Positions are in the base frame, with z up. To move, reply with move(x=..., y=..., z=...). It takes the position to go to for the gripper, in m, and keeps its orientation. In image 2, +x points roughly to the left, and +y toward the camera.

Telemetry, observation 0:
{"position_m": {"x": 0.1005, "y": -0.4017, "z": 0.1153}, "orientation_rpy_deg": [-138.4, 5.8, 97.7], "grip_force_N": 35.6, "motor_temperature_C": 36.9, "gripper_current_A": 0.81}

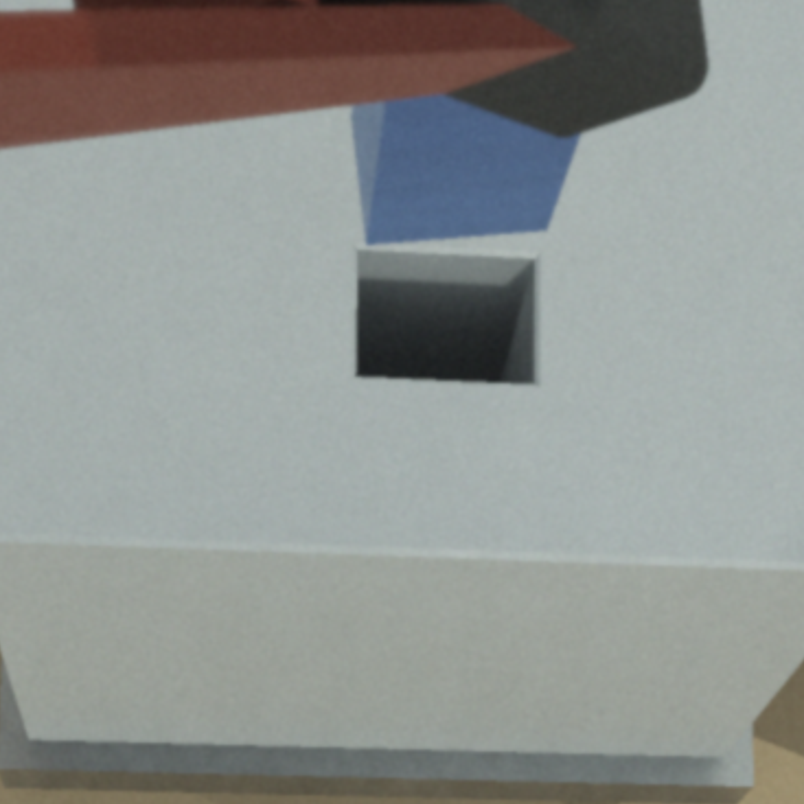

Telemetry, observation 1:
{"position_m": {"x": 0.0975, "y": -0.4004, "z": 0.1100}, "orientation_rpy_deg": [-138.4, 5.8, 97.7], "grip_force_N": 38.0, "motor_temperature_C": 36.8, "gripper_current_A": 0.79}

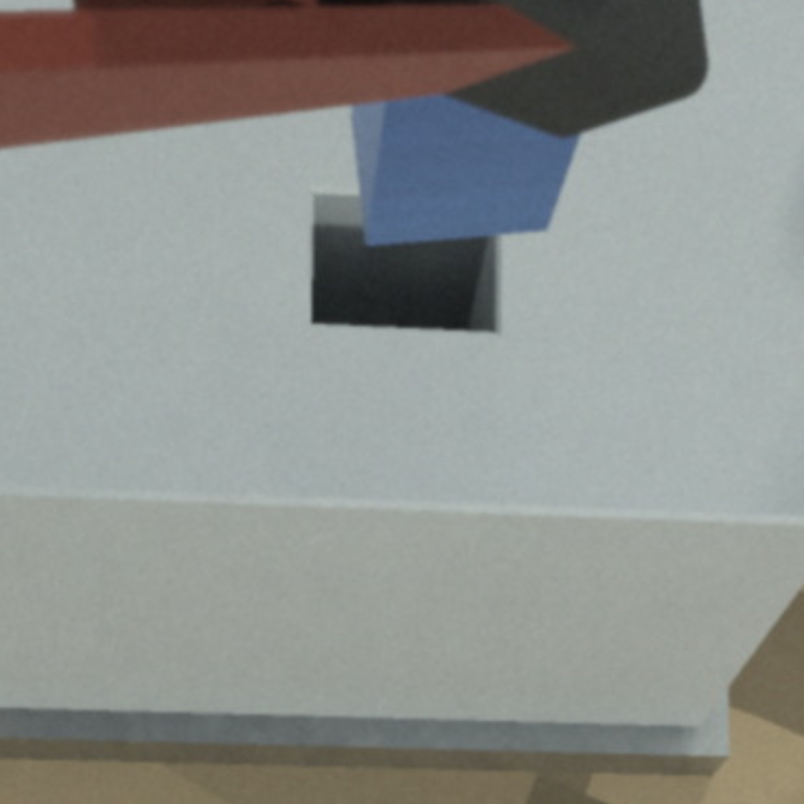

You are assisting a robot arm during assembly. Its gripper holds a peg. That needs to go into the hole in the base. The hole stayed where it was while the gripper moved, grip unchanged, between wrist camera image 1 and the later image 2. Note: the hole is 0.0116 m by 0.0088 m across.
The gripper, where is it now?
{"x": 0.0975, "y": -0.4004, "z": 0.1100}

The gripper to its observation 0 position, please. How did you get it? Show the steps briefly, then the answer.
Now at {"x": 0.0975, "y": -0.4004, "z": 0.1100}
Move by {"x": 0.0030, "y": -0.0013, "z": 0.0053}
x: 0.0975 + 0.0030 = 0.1005
y: -0.4004 - 0.0013 = -0.4017
z: 0.1100 + 0.0053 = 0.1153
Final answer: move(x=0.1005, y=-0.4017, z=0.1153)

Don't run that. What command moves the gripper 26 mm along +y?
move(x=0.0975, y=-0.3744, z=0.1100)

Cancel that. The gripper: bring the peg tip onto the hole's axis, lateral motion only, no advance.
move(x=0.0988, y=-0.4035, z=0.1100)
